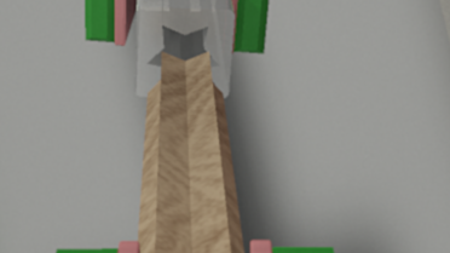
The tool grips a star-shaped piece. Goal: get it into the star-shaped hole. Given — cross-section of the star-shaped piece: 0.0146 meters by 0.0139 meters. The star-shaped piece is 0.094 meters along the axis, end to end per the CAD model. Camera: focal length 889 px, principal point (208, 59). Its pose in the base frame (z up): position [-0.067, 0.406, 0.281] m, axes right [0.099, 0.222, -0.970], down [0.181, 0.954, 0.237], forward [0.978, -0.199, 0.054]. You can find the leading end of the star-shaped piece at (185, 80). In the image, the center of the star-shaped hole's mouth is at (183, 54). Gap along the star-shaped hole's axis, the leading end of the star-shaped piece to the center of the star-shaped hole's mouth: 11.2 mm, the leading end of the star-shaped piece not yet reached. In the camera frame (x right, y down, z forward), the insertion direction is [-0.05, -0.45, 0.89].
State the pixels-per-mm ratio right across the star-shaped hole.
4.9
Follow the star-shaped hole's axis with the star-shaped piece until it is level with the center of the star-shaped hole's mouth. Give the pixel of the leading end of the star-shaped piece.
(183, 53)
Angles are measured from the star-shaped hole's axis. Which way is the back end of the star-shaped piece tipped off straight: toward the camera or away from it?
The back end is tipped toward the camera.
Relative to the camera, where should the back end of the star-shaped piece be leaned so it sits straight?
Away from the camera
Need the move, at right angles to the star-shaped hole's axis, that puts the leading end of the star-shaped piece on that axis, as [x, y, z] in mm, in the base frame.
[0.0, 0.0, 0.0]
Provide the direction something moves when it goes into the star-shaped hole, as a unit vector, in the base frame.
[0.78, -0.62, -0.01]
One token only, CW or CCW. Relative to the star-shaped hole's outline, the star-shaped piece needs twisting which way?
CW
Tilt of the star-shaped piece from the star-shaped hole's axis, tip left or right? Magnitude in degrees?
1° right
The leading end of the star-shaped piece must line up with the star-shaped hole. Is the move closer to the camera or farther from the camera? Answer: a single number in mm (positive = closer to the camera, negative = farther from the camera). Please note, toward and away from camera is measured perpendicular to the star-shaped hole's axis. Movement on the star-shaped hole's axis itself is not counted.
0
